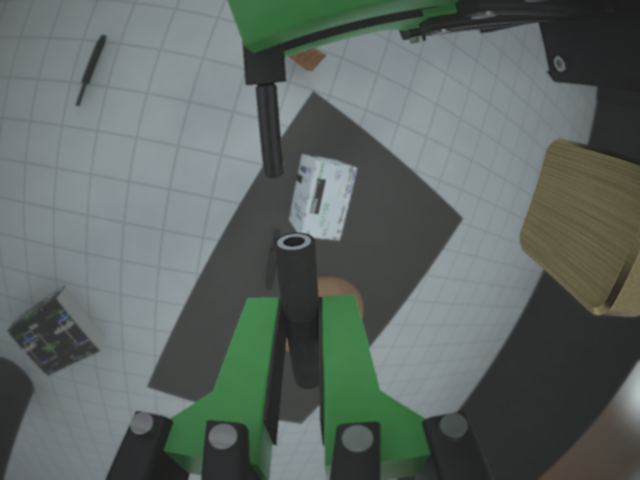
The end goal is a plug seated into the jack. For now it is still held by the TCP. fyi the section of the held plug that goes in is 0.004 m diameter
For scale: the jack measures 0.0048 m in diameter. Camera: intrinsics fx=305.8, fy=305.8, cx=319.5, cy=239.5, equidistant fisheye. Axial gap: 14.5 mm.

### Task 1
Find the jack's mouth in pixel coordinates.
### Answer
(294,241)

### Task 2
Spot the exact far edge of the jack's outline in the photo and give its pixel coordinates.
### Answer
(293,236)

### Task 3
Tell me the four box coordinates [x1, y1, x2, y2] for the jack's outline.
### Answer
[282, 236, 305, 247]

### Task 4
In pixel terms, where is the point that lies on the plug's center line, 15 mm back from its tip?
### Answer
(267,99)

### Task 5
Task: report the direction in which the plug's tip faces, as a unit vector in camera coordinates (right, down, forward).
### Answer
[0.05, 0.88, 0.47]

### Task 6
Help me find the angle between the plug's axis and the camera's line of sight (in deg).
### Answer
74.5

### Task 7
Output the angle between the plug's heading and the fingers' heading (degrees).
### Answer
74.5

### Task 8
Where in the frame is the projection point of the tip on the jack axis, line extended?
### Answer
(288,175)

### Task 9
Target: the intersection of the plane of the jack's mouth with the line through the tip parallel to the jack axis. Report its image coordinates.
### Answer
(281,242)

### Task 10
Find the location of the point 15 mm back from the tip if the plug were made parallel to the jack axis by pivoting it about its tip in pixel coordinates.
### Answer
(267,99)

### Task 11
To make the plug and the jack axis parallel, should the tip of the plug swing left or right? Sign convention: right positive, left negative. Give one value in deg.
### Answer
-0.1

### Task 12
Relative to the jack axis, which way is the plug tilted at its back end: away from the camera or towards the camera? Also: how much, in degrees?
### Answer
0.8° towards
